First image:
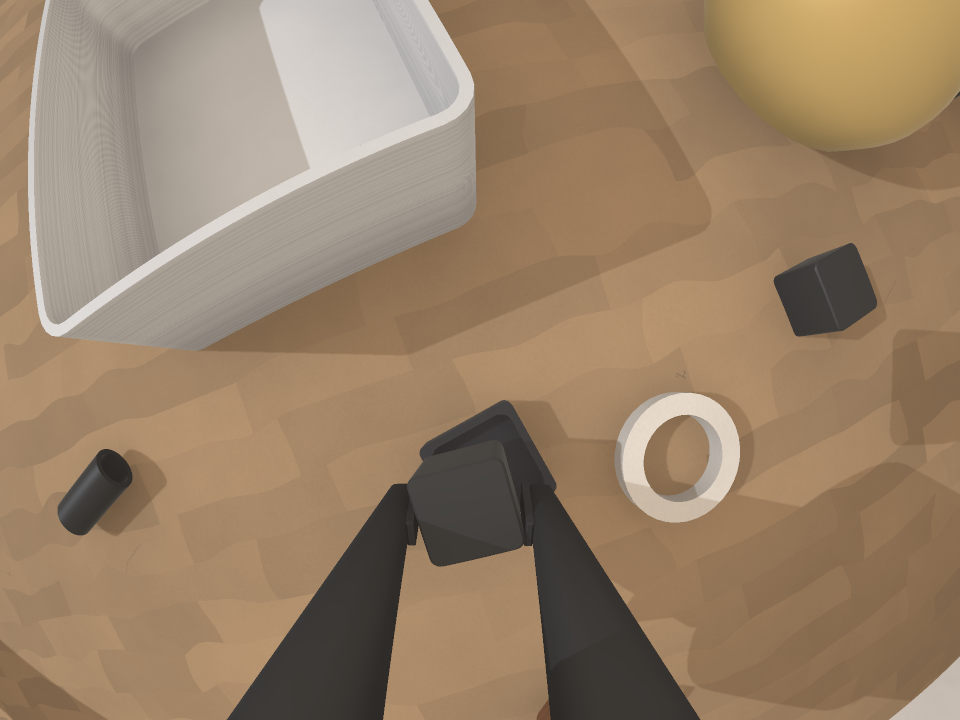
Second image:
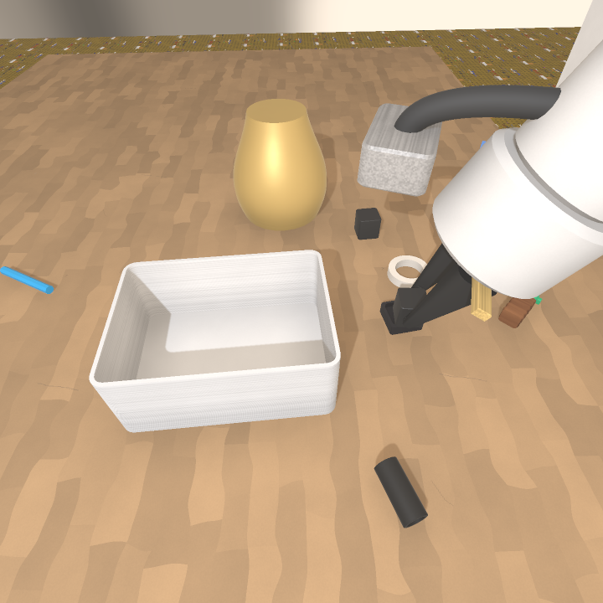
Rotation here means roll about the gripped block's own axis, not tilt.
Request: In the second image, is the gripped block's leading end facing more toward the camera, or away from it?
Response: away
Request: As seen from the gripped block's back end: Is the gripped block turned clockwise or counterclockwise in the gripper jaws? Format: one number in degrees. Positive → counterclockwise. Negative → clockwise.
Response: 15
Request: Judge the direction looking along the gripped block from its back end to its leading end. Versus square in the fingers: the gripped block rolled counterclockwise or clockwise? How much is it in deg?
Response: 15° counterclockwise
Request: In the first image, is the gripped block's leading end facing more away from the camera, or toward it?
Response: away
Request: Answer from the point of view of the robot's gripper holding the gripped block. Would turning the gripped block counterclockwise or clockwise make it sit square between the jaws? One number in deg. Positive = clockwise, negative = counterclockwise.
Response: 15
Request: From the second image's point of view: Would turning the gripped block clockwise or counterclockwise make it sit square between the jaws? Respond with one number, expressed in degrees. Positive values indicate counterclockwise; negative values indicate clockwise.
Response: -15
